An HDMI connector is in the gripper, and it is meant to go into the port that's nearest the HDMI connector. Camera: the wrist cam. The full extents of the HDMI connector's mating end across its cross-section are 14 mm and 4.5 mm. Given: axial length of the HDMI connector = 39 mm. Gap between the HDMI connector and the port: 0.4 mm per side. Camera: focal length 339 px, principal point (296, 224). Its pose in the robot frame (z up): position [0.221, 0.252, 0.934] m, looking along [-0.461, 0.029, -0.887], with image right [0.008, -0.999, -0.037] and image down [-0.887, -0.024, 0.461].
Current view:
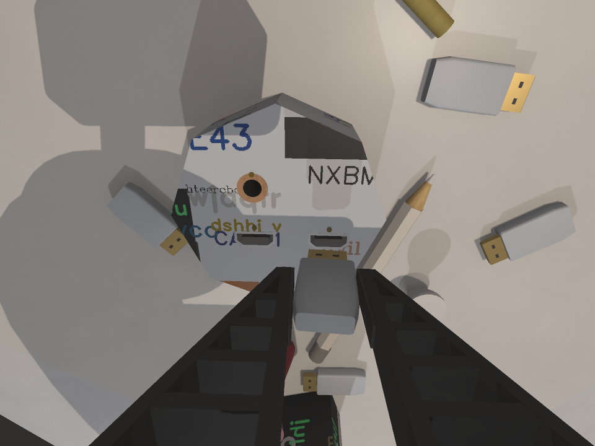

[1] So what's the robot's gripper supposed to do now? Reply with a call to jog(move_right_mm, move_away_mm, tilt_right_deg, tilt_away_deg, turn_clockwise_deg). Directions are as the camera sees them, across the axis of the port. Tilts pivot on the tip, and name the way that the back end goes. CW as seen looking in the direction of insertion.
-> jog(1.0, 0.8, 3, 5, 0)
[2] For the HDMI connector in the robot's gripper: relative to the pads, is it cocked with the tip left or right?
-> right
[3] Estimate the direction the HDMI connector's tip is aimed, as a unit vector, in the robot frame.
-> [-0.08, -0.07, -0.99]
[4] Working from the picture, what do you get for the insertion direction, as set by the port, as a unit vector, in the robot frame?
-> [0.00, 0.00, -1.00]
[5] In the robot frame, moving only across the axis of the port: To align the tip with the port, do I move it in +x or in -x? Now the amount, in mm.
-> -x, 1 mm
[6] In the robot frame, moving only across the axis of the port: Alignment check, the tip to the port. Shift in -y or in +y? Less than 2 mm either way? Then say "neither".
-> neither
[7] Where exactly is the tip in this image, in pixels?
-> (327, 255)
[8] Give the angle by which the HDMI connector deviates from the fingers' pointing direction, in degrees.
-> 4°
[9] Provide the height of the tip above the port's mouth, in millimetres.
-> 11 mm
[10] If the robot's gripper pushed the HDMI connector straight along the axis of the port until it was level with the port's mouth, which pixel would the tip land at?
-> (326, 239)
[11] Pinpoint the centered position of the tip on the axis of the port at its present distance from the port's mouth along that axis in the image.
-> (330, 256)
